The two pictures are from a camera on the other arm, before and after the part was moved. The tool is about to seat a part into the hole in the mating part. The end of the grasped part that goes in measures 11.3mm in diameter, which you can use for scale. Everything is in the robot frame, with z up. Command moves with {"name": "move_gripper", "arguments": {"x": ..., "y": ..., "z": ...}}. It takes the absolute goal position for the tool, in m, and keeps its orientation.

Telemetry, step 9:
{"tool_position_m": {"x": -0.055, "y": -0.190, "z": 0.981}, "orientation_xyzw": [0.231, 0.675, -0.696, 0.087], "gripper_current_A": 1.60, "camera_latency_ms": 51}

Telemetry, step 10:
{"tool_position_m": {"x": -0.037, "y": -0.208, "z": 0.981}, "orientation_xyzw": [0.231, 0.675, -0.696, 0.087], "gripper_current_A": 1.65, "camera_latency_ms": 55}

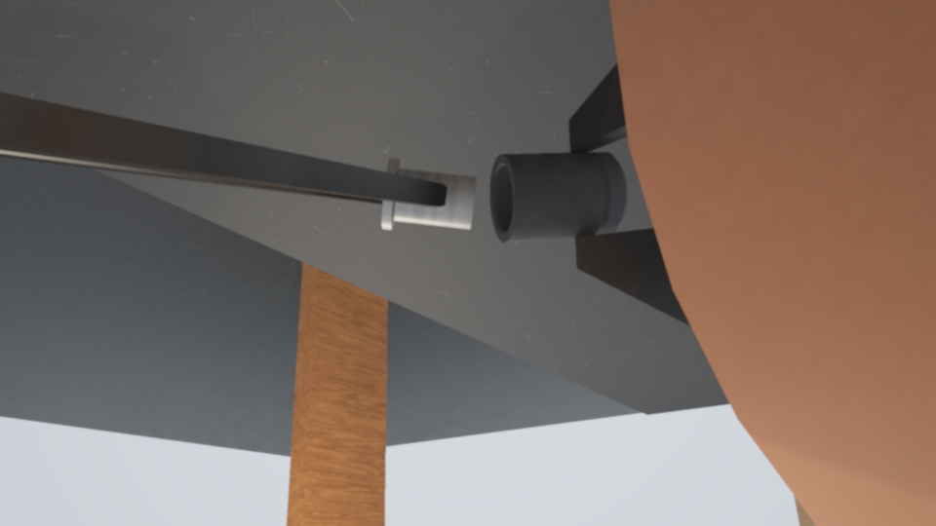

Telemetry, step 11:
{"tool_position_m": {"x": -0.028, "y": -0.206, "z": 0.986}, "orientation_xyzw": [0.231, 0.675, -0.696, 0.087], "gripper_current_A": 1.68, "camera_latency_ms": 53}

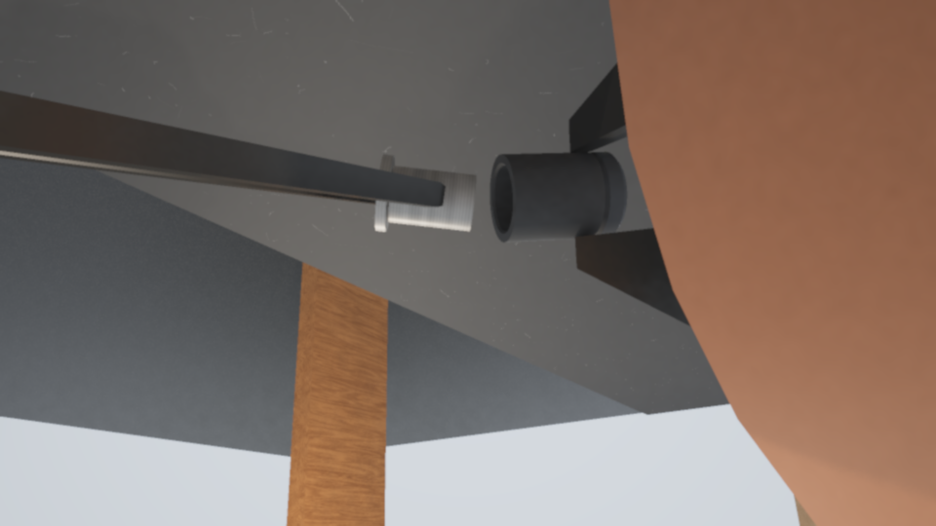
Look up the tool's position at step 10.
{"x": -0.037, "y": -0.208, "z": 0.981}
